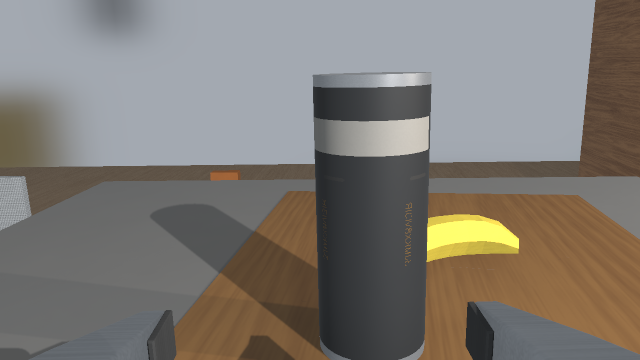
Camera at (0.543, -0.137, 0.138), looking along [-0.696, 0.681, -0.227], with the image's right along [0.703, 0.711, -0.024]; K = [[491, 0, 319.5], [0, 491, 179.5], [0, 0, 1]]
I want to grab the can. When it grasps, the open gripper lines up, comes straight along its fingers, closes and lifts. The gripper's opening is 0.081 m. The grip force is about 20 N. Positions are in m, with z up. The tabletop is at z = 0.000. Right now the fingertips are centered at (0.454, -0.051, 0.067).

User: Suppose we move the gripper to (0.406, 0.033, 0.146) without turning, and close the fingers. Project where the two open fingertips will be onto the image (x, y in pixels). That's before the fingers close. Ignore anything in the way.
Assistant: (280, 46) and (470, 41)

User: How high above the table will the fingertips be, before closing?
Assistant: 0.146 m

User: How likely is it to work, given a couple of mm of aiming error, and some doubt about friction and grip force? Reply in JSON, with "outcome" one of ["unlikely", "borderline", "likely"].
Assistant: {"outcome": "unlikely"}

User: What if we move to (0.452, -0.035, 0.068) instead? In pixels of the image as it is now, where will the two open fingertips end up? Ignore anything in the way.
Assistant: (217, 305) and (484, 298)

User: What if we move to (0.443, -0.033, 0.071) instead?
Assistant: (206, 286) and (461, 279)

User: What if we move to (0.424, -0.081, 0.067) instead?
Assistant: (22, 333) and (311, 325)

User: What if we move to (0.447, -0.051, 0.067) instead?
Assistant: (161, 322) and (442, 314)
